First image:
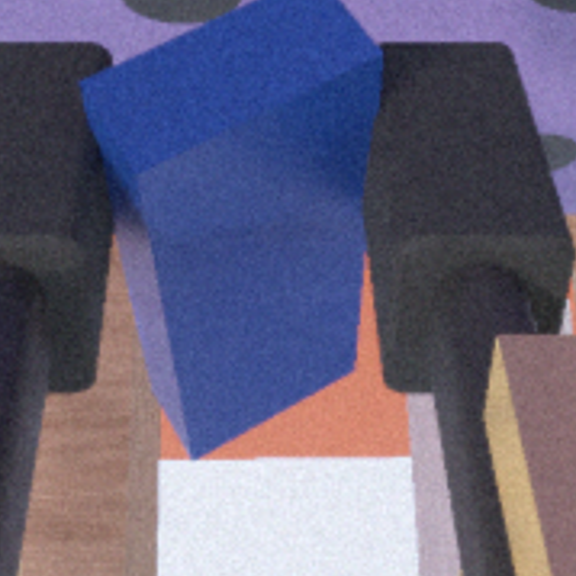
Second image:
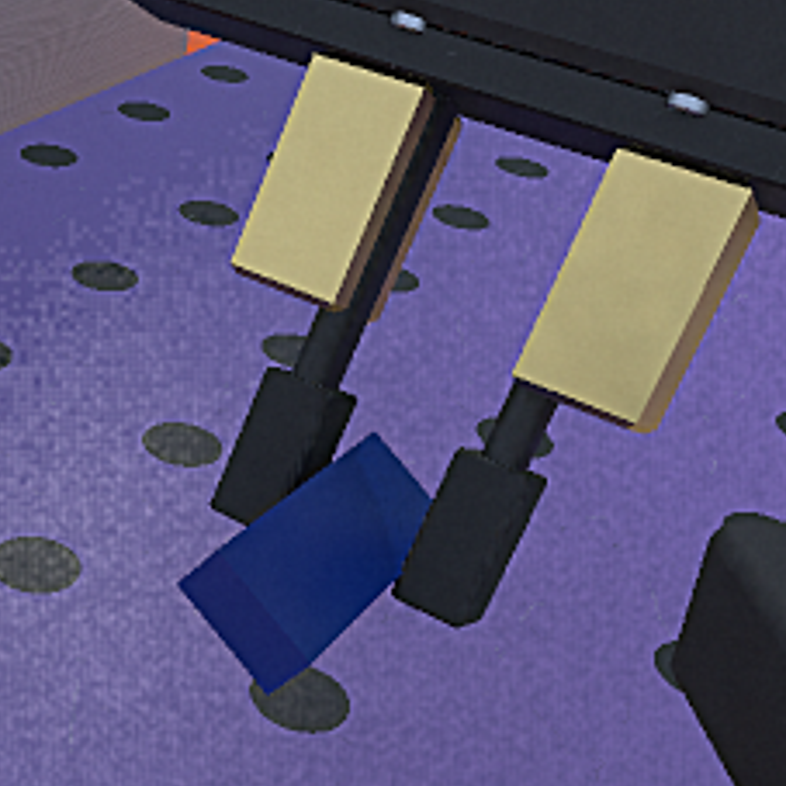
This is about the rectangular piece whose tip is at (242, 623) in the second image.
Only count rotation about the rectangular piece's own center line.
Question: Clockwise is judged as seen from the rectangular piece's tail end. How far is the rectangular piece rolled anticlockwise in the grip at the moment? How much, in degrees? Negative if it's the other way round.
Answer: 30
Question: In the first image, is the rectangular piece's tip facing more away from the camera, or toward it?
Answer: away
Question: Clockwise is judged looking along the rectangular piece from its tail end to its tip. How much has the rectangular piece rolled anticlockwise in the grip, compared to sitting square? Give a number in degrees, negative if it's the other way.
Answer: 30
